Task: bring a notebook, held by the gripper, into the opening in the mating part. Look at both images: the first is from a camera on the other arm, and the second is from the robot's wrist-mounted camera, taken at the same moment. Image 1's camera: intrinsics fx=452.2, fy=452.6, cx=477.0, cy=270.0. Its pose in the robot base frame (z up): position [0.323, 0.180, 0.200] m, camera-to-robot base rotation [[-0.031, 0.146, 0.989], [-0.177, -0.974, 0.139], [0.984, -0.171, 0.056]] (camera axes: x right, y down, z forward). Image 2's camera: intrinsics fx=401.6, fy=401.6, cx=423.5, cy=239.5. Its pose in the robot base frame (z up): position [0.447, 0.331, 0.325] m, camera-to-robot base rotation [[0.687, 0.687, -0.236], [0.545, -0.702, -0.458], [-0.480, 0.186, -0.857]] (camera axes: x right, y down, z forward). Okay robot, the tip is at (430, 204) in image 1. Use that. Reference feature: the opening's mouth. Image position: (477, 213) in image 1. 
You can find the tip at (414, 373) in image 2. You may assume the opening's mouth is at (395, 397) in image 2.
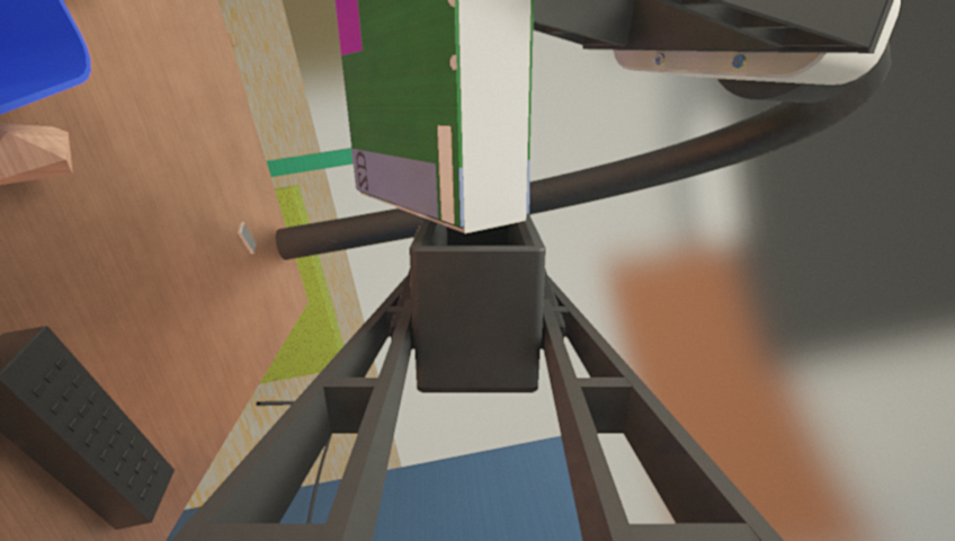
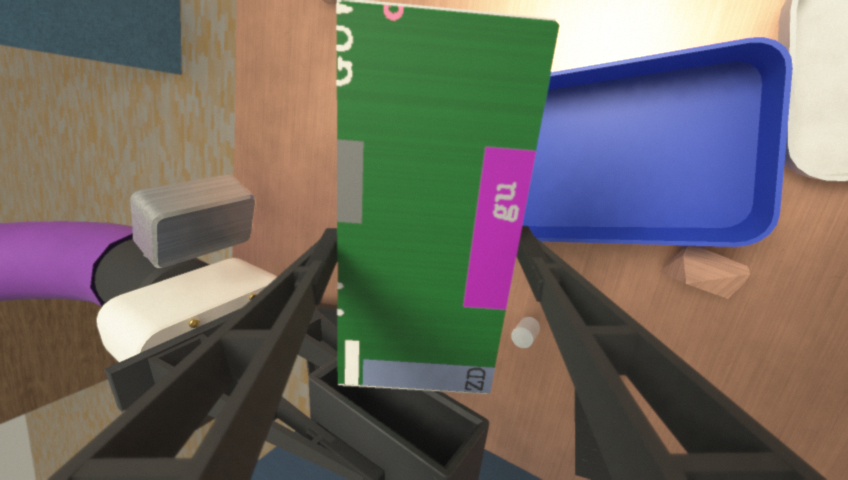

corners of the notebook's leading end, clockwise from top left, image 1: (359, 193), (409, 187), (524, 219), (463, 232)
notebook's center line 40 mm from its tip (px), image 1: (422, 43)
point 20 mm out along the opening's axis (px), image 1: (477, 138)
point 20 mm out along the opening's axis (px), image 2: (397, 355)
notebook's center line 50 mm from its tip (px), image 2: (424, 263)
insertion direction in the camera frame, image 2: [-0.08, 0.91, 0.41]
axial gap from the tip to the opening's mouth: 2 mm
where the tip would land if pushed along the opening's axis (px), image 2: (414, 378)
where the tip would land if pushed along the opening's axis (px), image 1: (431, 213)

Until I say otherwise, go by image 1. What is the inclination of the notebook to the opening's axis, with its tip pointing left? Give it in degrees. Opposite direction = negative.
-1

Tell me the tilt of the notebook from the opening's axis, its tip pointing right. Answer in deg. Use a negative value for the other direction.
1

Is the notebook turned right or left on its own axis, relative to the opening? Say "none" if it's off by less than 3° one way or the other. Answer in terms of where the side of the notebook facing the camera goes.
right

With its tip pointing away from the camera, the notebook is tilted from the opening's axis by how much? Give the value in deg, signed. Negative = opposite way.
0

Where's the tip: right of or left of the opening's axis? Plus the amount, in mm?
left, 13 mm

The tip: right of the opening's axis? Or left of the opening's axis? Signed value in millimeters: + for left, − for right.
13
